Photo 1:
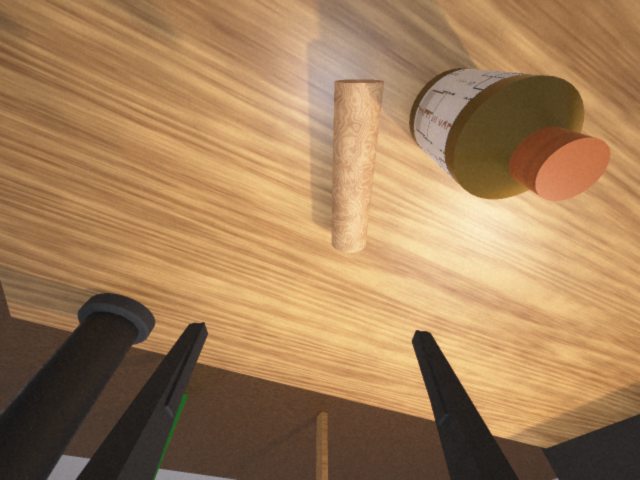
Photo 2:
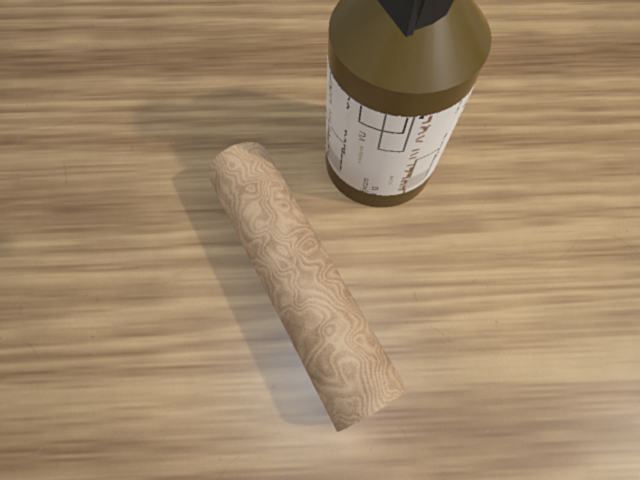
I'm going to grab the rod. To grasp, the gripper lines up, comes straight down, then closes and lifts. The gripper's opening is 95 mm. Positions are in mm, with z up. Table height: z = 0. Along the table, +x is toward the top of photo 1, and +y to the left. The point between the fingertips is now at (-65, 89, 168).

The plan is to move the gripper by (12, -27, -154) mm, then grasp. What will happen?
It's held firmly, and lifts cleanly.

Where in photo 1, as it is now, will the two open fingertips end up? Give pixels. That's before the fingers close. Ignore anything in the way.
(294, 176) and (398, 181)

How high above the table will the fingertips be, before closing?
14 mm

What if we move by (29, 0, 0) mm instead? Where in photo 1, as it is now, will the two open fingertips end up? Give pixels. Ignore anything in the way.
(188, 281) and (427, 291)

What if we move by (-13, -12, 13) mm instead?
(229, 372) and (441, 379)

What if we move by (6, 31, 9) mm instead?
(120, 337) and (348, 344)

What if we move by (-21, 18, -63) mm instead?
(221, 269) and (356, 274)

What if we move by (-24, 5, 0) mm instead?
(208, 357) and (393, 364)

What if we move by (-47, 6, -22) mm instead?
(228, 345) and (379, 350)

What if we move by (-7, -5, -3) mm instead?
(224, 332) and (419, 339)
